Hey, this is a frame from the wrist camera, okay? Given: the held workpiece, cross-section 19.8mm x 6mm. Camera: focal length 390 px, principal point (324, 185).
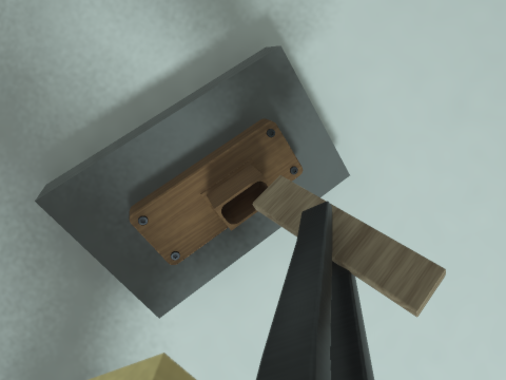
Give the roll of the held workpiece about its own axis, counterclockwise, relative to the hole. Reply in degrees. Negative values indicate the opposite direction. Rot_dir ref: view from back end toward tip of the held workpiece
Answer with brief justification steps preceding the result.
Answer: Across its tip, its midline runs from (253, 207) to (282, 178)
Matched to the hole, that would run from (253, 206) to (282, 178)
So it's rolled about 1° counterclockwise
Final answer: 1

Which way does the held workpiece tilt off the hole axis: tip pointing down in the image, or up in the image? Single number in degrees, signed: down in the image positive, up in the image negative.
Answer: -13

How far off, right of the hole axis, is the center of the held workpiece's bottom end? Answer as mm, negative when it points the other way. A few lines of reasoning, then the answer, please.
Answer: Tip at (268, 192), hole at (247, 202)
Gap along the axis ≈ 10.2 mm
Pushed straight in, it lands at (262, 186)
Its miss has a component of 16.2 px right
Scale that way ≈ 1.99 px/mm
Offset = 16.2 / 1.99 = 8.1 mm
Final answer: 8.1

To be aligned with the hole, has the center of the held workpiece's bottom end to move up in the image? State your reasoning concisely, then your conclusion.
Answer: Tip at (268, 192), hole at (247, 202)
Gap along the axis ≈ 10.2 mm
Pushed straight in, it lands at (262, 186)
Its miss has a component of 14.2 px up in the image
Scale that way ≈ 1.91 px/mm
Offset = 14.2 / 1.91 = 7.4 mm
Final answer: No

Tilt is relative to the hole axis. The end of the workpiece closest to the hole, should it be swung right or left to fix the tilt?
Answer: It should be swung right.

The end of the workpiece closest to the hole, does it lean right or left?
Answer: It leans left.

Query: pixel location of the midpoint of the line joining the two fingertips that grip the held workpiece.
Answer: (326, 224)

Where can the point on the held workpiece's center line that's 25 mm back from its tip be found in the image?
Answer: (306, 215)

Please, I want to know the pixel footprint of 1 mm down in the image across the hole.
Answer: 1.9

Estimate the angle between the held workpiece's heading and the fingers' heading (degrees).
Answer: 49

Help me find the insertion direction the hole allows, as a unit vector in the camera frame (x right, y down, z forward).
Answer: [-0.43, -0.27, 0.86]

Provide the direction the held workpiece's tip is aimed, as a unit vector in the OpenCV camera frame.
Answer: [-0.75, -0.41, 0.52]

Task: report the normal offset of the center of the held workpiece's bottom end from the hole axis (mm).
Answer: 11.0
